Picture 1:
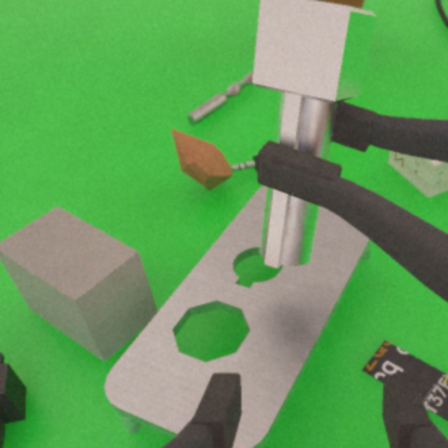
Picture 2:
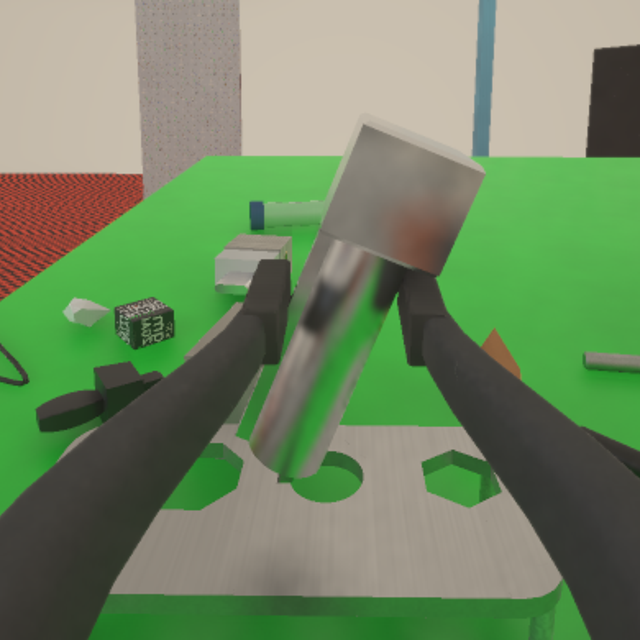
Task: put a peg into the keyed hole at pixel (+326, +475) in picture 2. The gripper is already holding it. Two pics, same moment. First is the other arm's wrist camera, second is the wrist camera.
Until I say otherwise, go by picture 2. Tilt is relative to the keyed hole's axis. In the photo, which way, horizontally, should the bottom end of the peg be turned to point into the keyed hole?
Right
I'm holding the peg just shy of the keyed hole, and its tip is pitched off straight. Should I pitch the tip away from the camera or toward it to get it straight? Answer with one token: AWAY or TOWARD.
TOWARD
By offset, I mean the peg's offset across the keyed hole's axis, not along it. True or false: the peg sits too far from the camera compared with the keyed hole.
False
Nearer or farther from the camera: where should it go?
farther
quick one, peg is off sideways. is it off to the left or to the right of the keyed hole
to the left
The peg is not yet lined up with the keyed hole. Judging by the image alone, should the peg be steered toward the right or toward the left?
Toward the right
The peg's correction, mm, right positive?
10 mm
